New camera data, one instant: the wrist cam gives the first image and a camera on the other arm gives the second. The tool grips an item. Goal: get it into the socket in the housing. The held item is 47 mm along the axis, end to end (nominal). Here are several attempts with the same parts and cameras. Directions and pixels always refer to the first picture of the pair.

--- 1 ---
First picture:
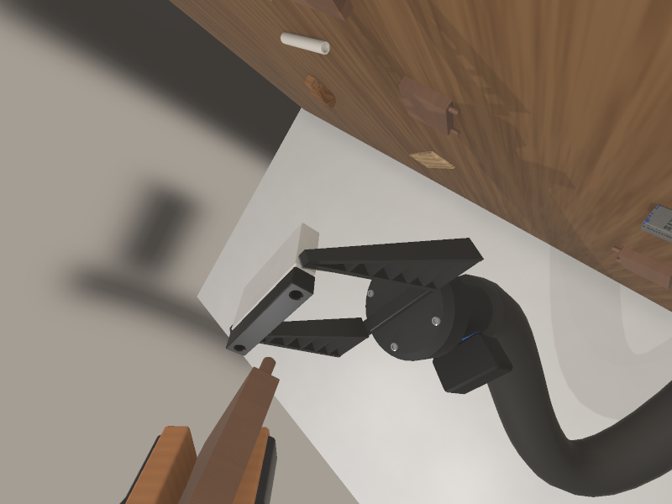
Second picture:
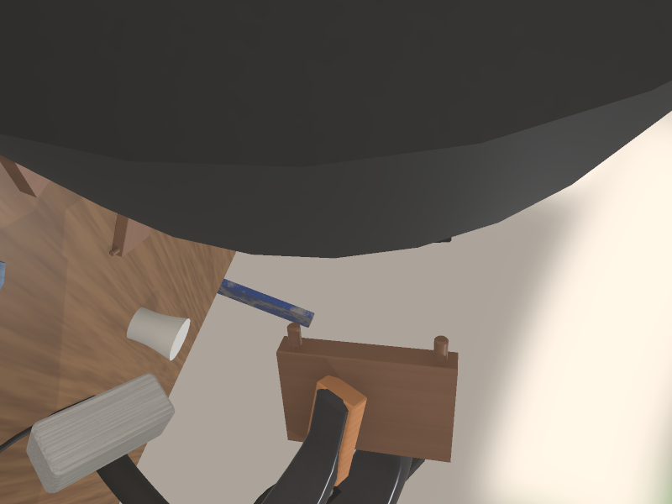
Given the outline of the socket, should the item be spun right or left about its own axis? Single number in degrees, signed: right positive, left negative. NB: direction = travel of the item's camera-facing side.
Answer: 11
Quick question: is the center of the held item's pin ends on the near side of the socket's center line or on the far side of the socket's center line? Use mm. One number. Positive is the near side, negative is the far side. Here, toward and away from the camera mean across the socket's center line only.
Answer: -2.4
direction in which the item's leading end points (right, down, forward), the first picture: [0.19, -0.53, 0.83]

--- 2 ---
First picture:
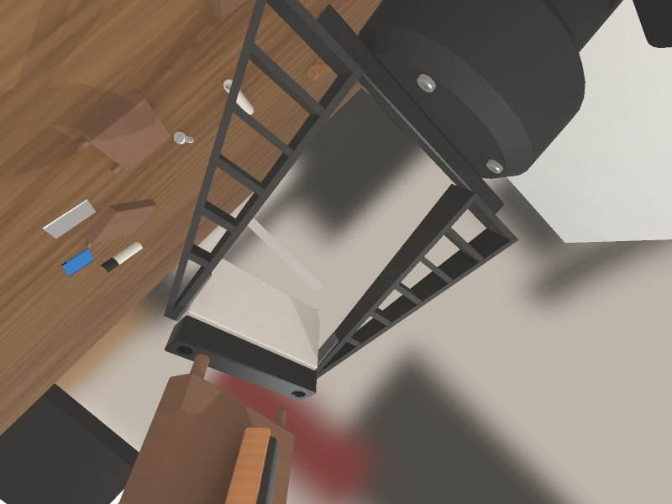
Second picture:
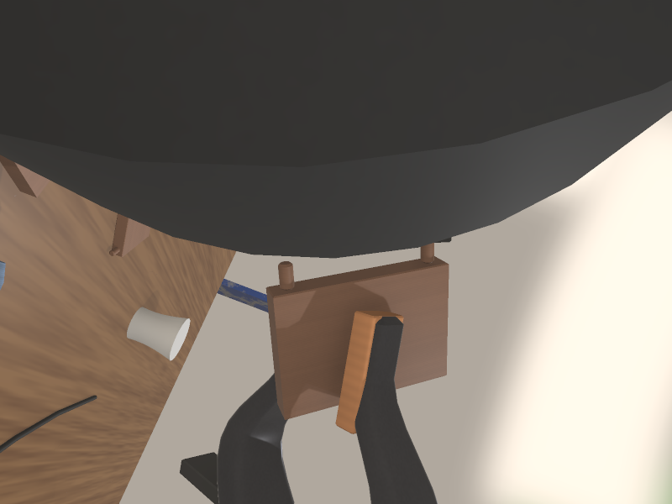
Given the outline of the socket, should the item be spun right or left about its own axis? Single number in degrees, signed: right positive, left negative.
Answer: -23
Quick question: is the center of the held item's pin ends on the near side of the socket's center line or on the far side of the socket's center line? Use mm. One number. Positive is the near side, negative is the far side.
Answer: -2.4
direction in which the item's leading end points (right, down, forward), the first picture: [0.05, -0.71, 0.70]
